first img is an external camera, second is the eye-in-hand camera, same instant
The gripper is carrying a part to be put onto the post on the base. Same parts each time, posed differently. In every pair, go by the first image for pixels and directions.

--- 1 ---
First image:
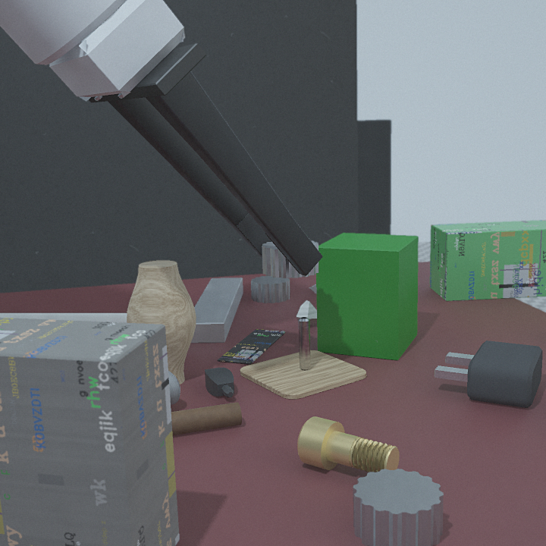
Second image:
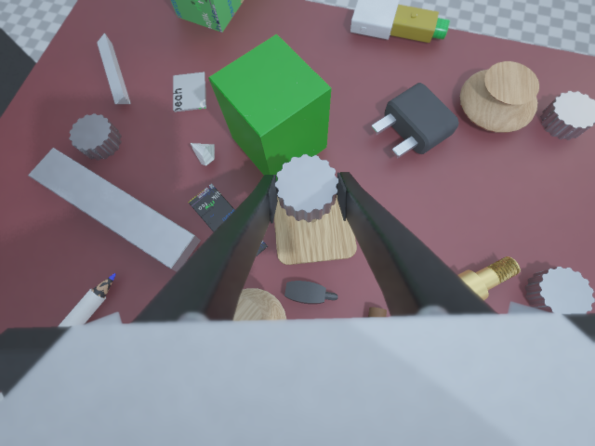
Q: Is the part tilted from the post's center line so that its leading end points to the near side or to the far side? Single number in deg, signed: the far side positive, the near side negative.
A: 0
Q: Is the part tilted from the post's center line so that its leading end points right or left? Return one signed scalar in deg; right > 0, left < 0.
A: 0

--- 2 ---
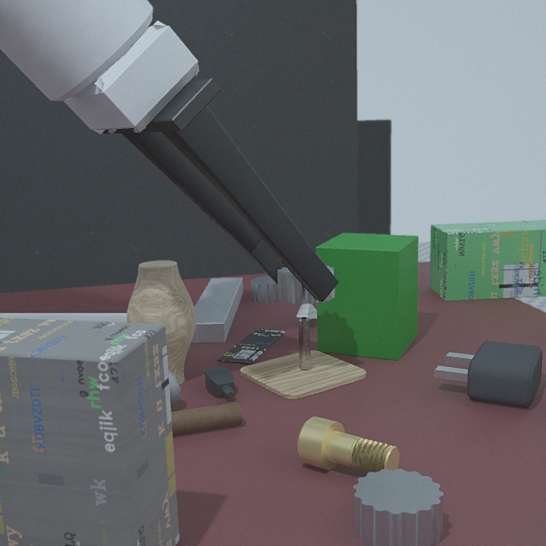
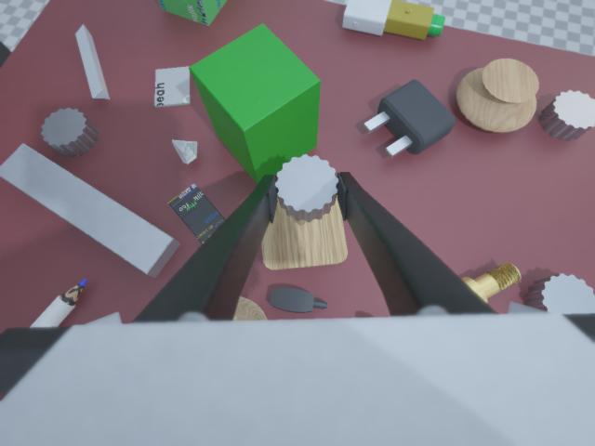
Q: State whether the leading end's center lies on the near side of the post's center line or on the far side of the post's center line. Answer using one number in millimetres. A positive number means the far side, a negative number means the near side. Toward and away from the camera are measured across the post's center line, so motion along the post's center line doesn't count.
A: -3.0
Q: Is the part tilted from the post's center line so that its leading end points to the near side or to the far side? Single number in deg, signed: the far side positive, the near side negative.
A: -1
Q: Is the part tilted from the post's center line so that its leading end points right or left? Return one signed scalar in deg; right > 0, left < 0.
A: 1
